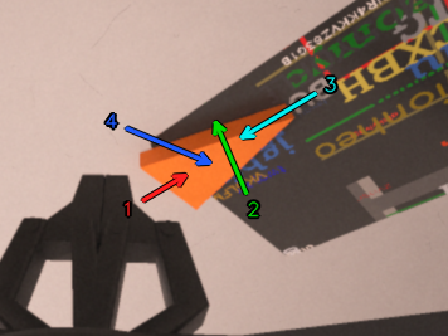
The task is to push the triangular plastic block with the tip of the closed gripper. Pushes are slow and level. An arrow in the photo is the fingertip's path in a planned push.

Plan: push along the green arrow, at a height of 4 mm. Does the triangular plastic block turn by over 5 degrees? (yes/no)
yes
